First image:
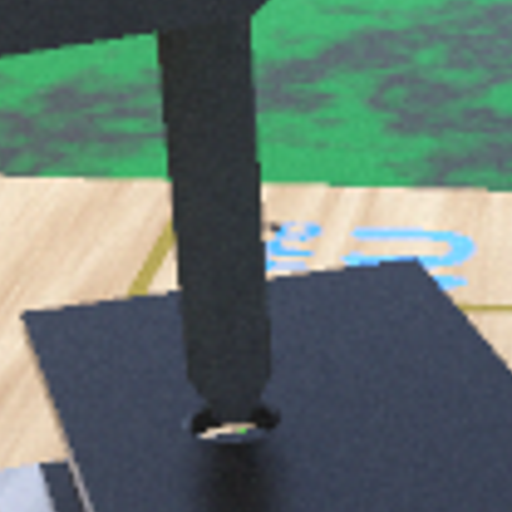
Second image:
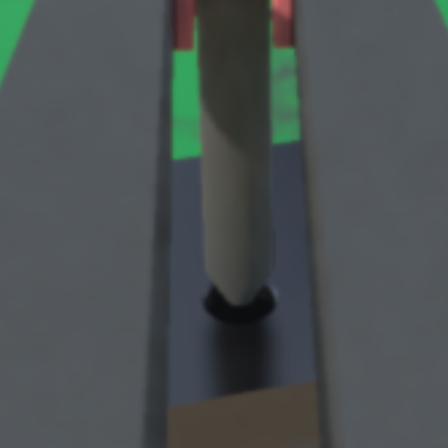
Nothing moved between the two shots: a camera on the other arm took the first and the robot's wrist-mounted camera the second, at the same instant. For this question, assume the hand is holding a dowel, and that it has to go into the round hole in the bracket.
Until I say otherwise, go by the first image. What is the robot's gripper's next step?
It's lined up and straight, so push it straight in.
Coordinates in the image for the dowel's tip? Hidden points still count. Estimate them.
(233, 418)
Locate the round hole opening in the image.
(232, 419)
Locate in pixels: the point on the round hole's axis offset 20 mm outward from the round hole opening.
(215, 166)
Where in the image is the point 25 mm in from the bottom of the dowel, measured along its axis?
(208, 95)
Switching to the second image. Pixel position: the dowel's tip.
(239, 297)
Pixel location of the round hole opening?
(240, 298)
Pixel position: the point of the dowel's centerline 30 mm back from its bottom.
(233, 26)
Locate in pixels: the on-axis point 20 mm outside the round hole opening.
(235, 123)
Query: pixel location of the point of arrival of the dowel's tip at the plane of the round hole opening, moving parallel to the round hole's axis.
(240, 298)
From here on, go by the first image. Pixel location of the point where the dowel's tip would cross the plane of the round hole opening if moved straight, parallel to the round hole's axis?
(233, 419)
